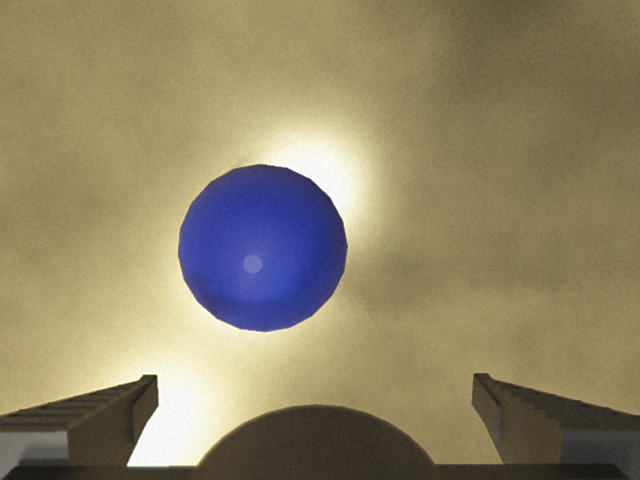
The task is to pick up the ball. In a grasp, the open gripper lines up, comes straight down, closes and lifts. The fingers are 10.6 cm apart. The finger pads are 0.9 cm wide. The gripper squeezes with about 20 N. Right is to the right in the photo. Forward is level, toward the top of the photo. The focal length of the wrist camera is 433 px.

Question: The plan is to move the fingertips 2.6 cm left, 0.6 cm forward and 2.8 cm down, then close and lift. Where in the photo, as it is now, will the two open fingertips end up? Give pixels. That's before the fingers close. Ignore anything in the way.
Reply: (118, 342) and (383, 341)

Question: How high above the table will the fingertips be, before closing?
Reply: 5.8 cm

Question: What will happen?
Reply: The fingers miss it, and close on air.

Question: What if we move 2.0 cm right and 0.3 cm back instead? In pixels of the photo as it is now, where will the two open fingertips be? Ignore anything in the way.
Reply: (219, 397) and (530, 396)

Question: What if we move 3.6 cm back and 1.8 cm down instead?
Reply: (180, 455) and (450, 454)

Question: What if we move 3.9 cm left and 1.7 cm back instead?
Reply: (48, 436) and (357, 435)

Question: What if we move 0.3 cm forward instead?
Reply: (158, 382) and (472, 381)
